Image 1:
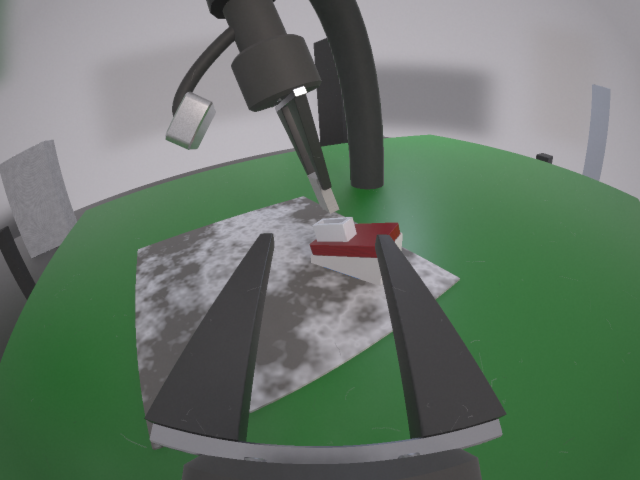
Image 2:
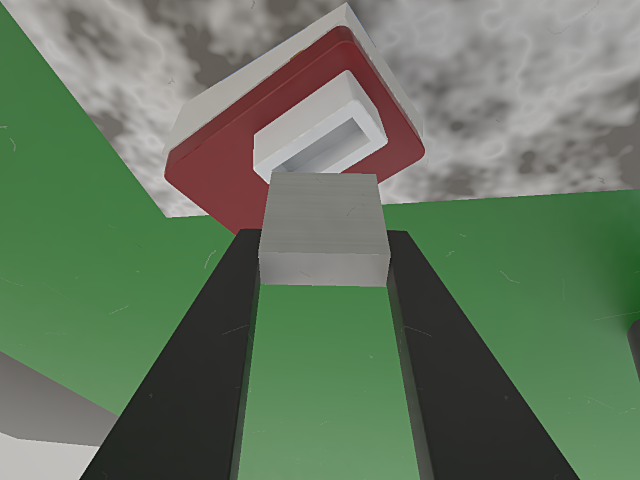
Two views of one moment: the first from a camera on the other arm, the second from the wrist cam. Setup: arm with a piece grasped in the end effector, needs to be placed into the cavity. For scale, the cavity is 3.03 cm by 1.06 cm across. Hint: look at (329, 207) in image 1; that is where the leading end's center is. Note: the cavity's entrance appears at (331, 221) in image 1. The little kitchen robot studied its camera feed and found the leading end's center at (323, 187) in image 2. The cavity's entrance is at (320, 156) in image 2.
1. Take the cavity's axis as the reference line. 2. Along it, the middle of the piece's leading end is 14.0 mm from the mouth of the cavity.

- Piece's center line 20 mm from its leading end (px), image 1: (322, 189)
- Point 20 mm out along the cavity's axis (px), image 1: (326, 202)
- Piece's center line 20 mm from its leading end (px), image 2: (323, 228)
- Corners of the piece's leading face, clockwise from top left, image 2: (271, 171), (375, 174), (372, 203), (272, 201)
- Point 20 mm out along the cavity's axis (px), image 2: (326, 198)
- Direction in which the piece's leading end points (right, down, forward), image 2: [0.01, -0.61, 0.79]
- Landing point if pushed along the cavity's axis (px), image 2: (318, 159)
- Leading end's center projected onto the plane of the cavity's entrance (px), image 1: (333, 220)

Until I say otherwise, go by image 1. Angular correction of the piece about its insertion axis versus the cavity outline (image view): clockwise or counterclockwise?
counterclockwise

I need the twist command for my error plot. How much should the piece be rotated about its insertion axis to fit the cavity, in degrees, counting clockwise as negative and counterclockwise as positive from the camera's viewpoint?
37°

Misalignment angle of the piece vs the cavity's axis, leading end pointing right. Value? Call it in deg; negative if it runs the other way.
6

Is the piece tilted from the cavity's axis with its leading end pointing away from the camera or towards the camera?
Away

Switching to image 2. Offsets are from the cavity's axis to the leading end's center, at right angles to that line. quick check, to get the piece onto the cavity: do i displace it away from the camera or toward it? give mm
toward the camera, 1 mm

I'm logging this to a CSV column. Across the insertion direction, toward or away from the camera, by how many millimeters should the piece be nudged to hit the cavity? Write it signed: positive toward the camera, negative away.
1
